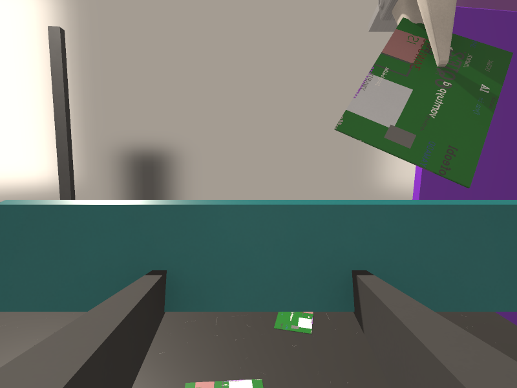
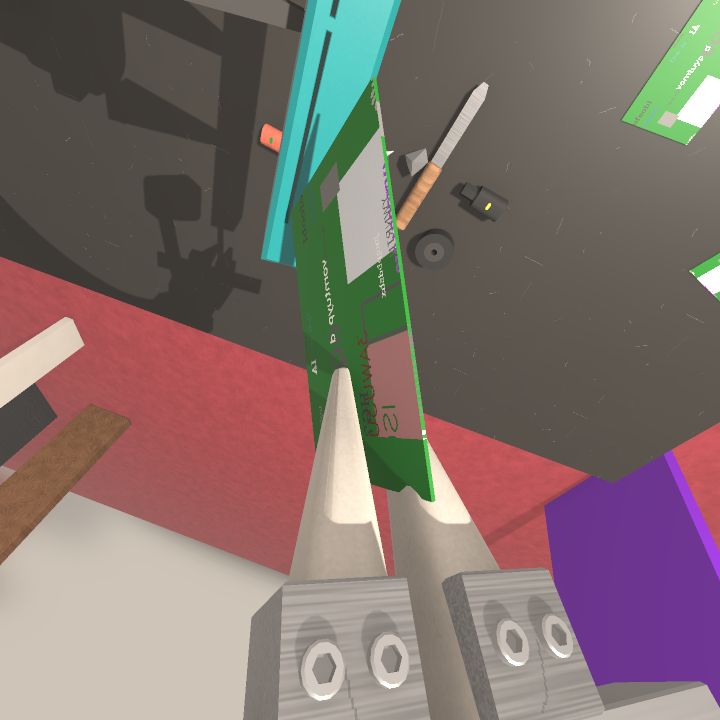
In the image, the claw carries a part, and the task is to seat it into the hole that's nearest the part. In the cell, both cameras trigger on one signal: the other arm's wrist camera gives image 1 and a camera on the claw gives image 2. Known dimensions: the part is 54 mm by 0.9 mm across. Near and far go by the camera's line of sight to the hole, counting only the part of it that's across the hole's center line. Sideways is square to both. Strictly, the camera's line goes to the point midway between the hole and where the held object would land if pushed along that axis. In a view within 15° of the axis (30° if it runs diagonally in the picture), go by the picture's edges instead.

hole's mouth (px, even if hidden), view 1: [417, 202]
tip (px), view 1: [397, 157]
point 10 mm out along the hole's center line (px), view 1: [414, 175]
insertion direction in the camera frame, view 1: [0.00, 0.97, -0.23]
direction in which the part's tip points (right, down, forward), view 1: [-0.52, 0.75, -0.41]
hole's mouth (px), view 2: [303, 144]
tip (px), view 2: [323, 161]
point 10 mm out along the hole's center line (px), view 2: [303, 155]
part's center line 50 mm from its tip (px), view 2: [343, 338]
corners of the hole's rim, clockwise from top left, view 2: [325, 35], [330, 38], [288, 221], [284, 220]
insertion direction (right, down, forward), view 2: [-0.11, -0.75, 0.66]
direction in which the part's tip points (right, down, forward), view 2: [-0.12, -0.99, 0.11]
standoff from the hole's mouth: 19 mm
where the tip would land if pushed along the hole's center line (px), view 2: [320, 138]
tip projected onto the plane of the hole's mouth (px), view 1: [403, 204]

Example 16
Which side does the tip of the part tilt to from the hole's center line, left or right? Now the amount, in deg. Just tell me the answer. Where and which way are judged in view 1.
left, 21 degrees

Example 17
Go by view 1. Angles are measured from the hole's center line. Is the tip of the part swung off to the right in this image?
No.

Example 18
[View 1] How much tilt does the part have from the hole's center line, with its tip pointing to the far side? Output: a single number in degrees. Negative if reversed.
-28

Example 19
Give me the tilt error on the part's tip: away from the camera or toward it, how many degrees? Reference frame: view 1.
Toward the camera, 28°

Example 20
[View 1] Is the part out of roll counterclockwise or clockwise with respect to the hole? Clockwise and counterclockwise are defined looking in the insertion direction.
clockwise

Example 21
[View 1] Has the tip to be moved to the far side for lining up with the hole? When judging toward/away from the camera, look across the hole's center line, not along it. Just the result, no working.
no

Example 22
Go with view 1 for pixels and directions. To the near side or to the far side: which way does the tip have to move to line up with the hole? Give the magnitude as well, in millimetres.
near side, 3 mm

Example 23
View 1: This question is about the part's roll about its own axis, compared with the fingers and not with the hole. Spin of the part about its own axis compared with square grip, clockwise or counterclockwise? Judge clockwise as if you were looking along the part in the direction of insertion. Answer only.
clockwise

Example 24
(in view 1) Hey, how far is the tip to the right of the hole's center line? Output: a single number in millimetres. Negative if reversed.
-5

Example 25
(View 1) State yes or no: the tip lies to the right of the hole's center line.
no

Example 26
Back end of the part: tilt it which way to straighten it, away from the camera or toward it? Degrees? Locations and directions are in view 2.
Toward the camera, 34°
